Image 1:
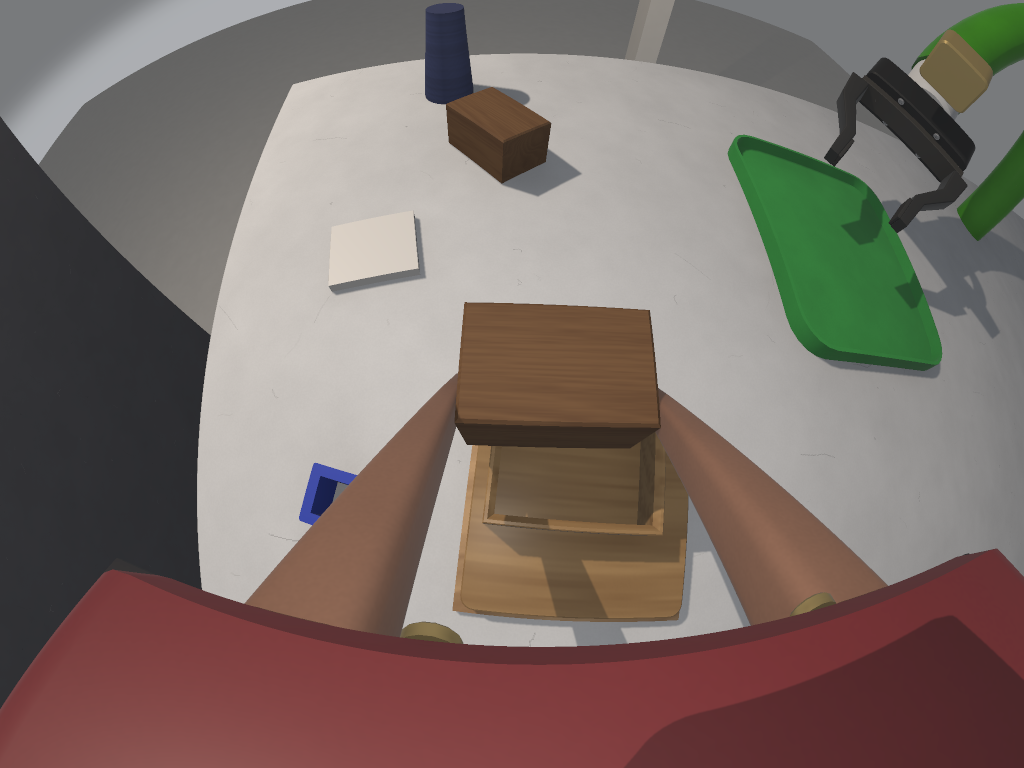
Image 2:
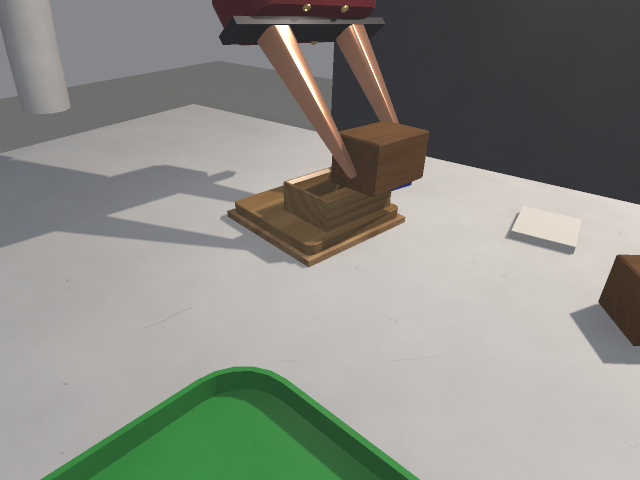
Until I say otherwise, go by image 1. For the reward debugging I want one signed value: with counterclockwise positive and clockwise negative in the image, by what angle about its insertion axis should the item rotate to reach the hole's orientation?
-4.2°

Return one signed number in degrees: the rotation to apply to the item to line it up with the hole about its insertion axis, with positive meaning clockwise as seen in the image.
4.2

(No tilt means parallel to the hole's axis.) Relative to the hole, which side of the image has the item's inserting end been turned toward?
Right

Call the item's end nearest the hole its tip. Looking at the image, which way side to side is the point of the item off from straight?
Right

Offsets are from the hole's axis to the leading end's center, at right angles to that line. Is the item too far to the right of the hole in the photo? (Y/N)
N

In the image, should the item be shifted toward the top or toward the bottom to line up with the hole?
Toward the bottom

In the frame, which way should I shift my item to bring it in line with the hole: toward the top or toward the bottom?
bottom

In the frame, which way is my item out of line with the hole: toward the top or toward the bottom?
top
